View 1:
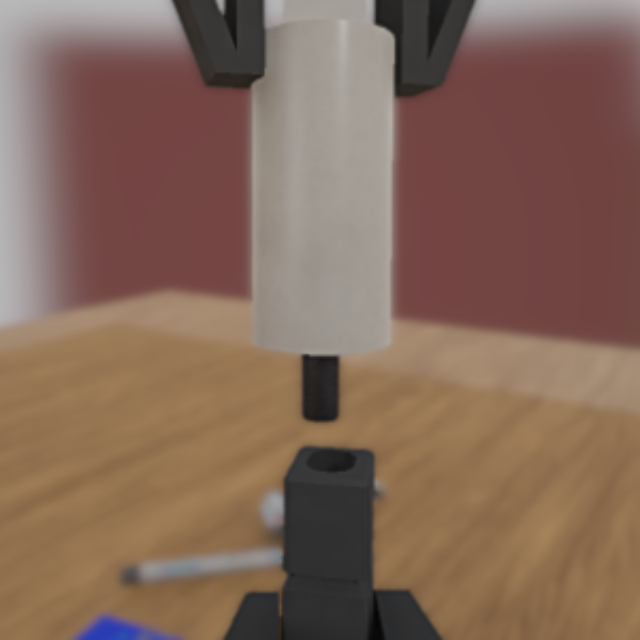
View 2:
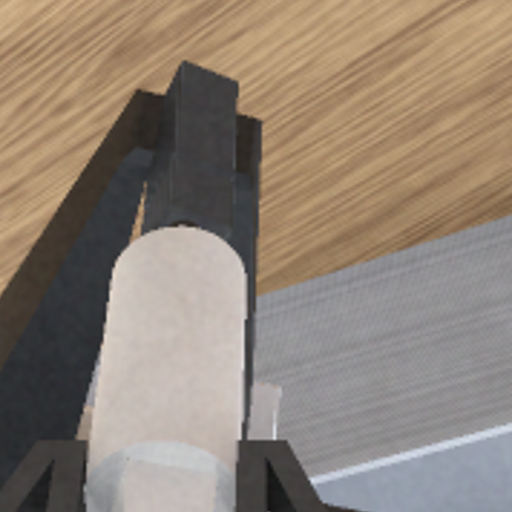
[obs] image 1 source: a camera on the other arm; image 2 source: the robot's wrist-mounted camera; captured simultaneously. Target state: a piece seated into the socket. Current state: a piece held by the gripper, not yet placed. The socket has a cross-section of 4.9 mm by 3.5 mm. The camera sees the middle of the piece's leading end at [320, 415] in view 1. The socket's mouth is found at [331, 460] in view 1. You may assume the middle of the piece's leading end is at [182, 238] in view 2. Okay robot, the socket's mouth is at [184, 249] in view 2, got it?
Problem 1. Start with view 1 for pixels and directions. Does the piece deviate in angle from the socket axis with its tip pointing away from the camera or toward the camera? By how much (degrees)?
0°
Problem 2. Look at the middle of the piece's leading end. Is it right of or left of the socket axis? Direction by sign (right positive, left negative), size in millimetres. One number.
-0.9
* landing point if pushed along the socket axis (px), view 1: [319, 447]
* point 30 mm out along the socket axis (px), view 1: [334, 42]
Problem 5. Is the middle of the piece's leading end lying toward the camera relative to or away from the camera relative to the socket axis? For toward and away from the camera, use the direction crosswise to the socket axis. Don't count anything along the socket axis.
away
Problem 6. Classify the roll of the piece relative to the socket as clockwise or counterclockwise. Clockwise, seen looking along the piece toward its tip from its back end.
counterclockwise
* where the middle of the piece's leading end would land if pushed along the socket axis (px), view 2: [184, 220]
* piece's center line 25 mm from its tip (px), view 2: [164, 464]
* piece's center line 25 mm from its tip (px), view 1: [322, 87]
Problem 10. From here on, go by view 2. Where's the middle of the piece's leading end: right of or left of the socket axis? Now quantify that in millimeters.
left, 0.2 mm
